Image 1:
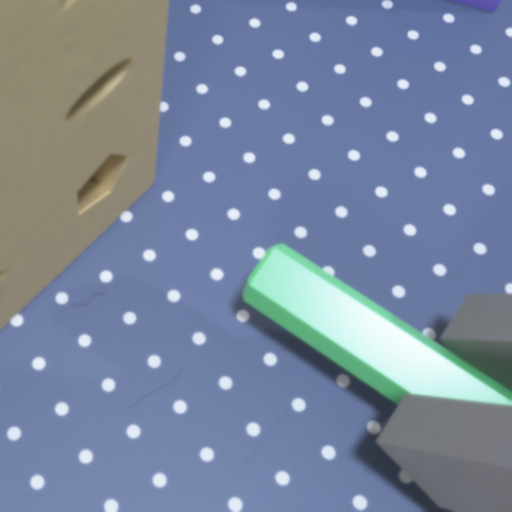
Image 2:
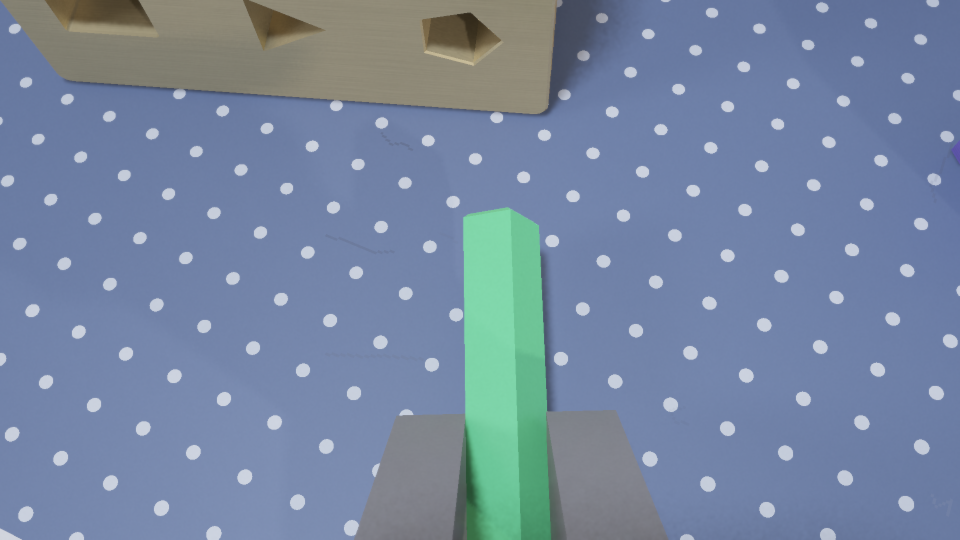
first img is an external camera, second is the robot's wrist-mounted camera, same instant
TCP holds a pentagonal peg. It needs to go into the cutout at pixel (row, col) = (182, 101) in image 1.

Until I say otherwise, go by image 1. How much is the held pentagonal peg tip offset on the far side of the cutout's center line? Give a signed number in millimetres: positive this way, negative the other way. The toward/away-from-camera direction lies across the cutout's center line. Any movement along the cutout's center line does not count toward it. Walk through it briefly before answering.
Image 1: leading end at [258, 267], cutout at [101, 182]
Image 2: leading end at [497, 221], cutout at [458, 39]
Let g be the gap along the axis, d the offset away from image 1's camera, and s the offset downward in image 1
s ≈ -7.3 mm
In image 1 it looks 37.0 mm out along the axis: 0.94 g + 0.33 d + 0.01 s = 37.0
In image 2 it looks 12.0 mm across the axis (right is positive): 0.49 d - 0.87 s = 12.0
Solving: g = 35.4 mm, d = 11.5 mm
Answer: 11.5
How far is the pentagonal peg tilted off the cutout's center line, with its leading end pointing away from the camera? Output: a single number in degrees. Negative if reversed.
-3
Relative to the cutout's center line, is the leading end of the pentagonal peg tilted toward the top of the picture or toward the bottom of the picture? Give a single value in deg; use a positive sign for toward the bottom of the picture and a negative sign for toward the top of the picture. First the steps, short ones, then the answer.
Leading end at [258, 267]
30 mm back along its center line: [384, 350]
If it were straight, that would be at [375, 363]
The difference has a component of 15.7 px toward the top of the picture
At about 4.98 px/mm, that's 15.7 / 4.98 = 3.2 mm
Its rear end leans asin(3.2 / 30) = 6° that way, so its leading end points toward the bottom of the picture
Answer: 6
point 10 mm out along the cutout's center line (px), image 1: [136, 211]
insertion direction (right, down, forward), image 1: [-0.72, -0.61, 0.34]
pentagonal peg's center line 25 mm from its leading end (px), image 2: [500, 348]
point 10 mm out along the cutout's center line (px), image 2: [452, 81]
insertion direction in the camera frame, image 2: [0.10, -0.92, 0.39]
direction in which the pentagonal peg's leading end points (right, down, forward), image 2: [-0.02, -0.92, 0.38]
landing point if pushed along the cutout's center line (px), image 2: [514, 66]
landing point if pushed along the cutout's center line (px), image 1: [136, 167]
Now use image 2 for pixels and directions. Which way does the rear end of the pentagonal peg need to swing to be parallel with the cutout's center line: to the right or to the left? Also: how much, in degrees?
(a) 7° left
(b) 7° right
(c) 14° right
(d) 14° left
a
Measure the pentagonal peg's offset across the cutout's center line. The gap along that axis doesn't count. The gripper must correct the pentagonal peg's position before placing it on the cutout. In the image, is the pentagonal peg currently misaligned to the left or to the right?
To the right
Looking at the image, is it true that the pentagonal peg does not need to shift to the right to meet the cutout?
Yes
